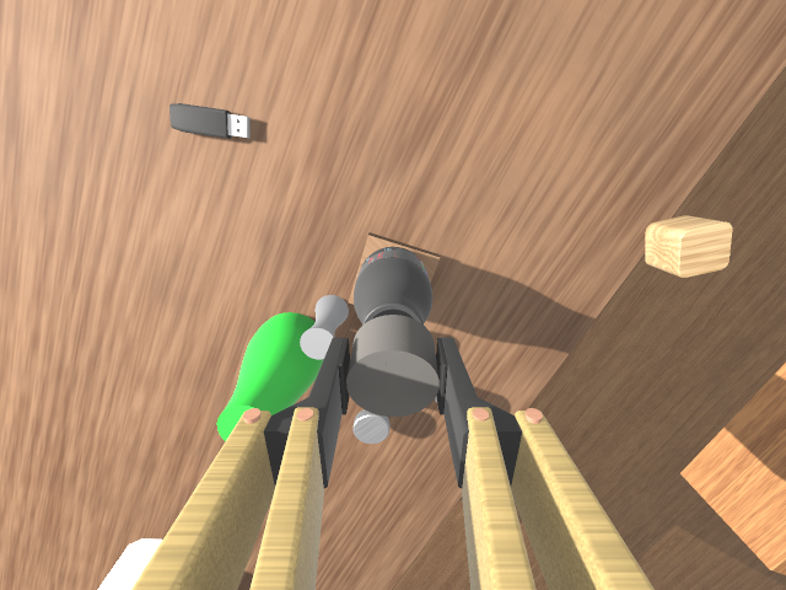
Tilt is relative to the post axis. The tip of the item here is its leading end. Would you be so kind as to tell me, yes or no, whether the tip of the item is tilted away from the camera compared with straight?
No
